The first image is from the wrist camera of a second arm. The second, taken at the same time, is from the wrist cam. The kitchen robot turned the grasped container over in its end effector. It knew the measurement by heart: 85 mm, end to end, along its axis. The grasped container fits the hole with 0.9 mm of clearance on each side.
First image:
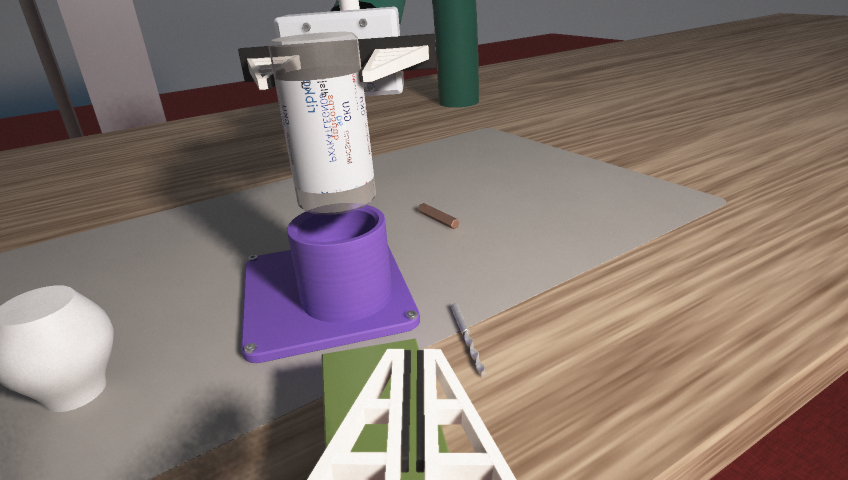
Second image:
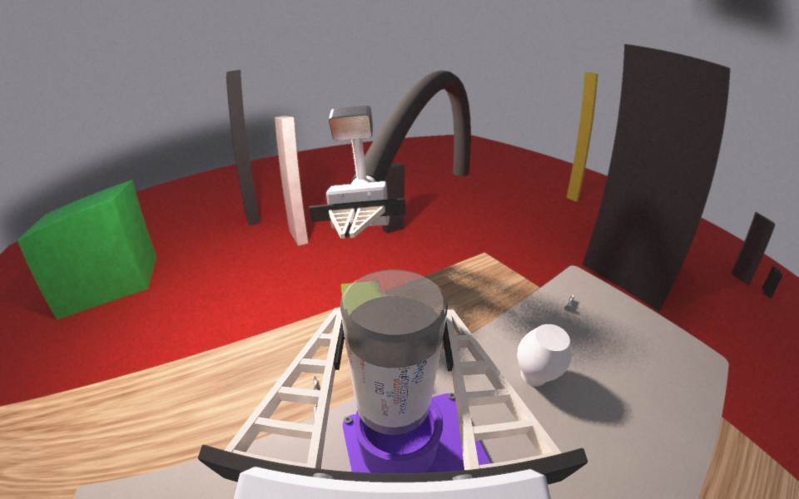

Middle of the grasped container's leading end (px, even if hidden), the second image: (393, 404)
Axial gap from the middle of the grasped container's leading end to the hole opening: 15 mm
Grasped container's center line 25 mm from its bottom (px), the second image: (393, 382)
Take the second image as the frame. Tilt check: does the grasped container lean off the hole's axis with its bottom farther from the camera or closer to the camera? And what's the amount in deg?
1.5 deg farther
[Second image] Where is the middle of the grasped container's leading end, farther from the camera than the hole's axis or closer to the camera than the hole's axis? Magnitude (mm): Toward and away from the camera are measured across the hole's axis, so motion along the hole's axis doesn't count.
4 mm farther
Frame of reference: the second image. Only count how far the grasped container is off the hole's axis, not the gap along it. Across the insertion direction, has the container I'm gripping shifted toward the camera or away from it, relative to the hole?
It has shifted away from the camera.
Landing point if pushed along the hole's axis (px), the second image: (393, 415)
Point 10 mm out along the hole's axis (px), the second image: (398, 414)
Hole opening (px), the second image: (398, 421)
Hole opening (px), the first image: (336, 222)
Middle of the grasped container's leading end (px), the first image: (337, 200)
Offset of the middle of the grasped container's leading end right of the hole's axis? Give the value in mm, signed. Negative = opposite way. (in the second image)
-3
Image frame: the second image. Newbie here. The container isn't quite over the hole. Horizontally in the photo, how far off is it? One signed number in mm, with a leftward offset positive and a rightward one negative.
+3 mm
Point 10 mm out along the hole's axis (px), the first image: (334, 206)
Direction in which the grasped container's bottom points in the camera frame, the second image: [-0.02, 0.85, 0.52]
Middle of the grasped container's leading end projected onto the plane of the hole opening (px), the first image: (341, 225)
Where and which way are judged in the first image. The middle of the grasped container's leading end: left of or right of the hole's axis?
Right
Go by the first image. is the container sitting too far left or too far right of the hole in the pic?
too far right
